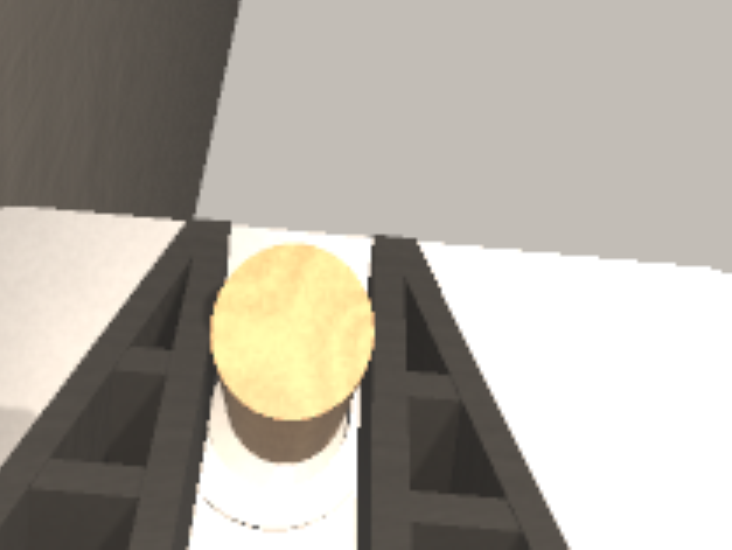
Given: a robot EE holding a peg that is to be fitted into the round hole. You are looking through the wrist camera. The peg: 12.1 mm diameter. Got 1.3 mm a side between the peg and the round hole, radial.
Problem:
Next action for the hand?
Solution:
It's lined up and straight, so slide it straight in.
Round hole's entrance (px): (278, 404)
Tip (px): (286, 395)
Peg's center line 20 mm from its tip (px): (289, 367)
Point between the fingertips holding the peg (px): (296, 290)
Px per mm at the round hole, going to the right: 10.0

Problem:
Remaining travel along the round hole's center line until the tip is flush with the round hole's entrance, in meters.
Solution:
Unclear when looking along the axis: roughly 0.0000 to 0.0050 m. A look from the side would help.
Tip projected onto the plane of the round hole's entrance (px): (286, 397)
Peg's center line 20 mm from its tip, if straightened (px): (289, 367)
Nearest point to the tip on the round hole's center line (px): (278, 403)
